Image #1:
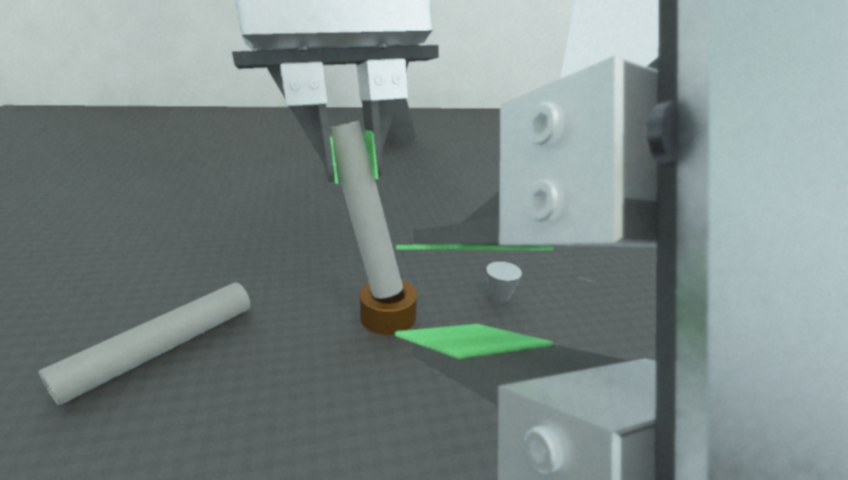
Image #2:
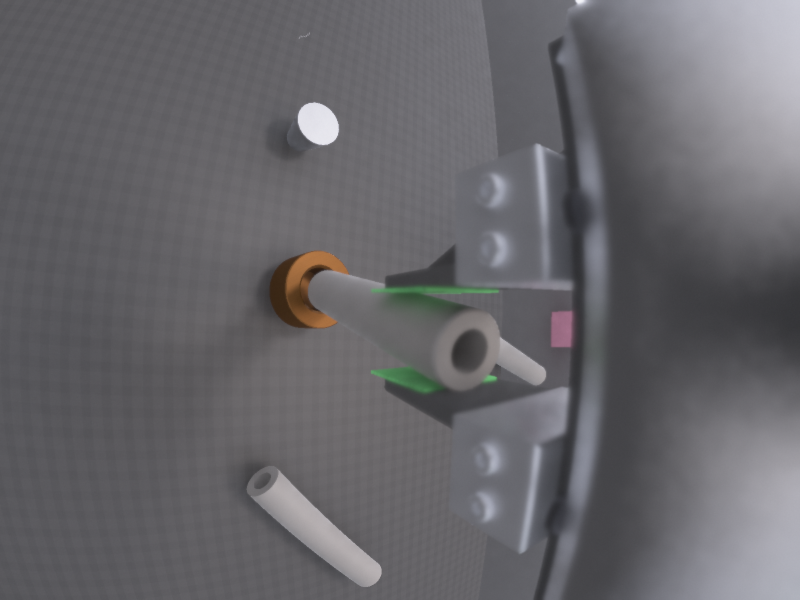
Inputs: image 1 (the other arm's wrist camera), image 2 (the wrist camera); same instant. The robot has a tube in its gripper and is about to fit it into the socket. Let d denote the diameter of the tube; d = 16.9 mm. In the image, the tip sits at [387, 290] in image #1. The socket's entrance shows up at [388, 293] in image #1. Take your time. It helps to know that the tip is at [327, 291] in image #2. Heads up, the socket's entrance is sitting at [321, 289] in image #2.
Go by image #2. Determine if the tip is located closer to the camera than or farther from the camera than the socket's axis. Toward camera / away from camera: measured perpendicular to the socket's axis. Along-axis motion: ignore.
Farther
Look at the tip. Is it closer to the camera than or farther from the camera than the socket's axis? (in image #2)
Farther
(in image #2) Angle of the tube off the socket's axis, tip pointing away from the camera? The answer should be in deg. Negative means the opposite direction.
16
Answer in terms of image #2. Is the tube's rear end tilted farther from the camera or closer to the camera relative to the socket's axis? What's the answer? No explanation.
Closer
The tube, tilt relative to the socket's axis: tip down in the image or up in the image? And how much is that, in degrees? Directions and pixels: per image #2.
9° up
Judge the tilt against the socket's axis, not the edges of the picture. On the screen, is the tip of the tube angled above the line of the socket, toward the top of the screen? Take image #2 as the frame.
Yes
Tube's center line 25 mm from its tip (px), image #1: [376, 248]
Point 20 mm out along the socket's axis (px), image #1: [389, 262]
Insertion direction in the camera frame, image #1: [-0.06, 0.87, 0.49]
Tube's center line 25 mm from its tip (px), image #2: [349, 300]
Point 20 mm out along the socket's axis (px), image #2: [349, 285]
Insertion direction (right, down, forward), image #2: [-0.68, 0.05, 0.73]
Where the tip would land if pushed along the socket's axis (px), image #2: [324, 291]
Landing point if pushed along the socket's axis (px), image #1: [387, 294]
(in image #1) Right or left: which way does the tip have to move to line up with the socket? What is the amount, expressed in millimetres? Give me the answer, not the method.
1 mm right
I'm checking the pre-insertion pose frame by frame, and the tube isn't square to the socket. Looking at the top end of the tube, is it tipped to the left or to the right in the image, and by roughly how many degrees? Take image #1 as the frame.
To the left, about 15°
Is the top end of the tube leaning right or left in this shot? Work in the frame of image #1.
Left.
